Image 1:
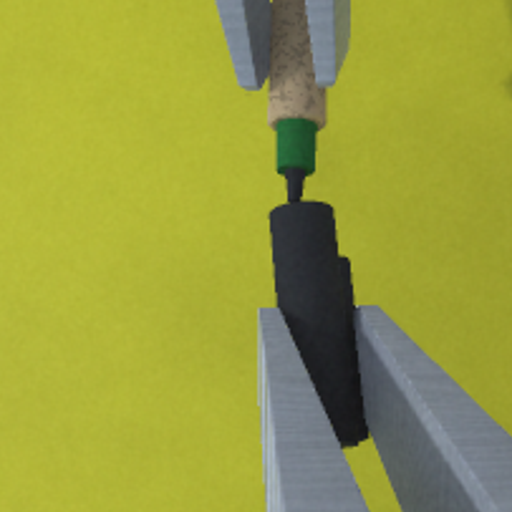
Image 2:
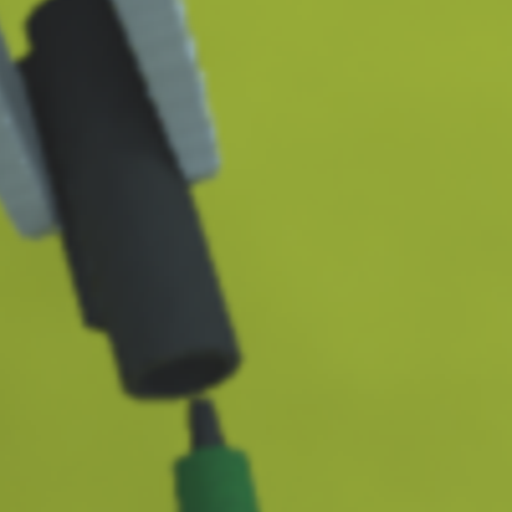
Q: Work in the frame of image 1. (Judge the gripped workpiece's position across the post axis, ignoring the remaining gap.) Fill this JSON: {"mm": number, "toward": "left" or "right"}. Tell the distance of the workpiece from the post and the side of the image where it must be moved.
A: {"mm": 1.2, "toward": "left"}
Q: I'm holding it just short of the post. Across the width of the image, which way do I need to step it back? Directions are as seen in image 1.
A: To the left.
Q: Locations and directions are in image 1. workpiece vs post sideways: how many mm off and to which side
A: 1.2 mm, right
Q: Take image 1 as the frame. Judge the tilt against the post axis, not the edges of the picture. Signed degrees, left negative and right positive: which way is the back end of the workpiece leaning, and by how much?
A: +6.4°
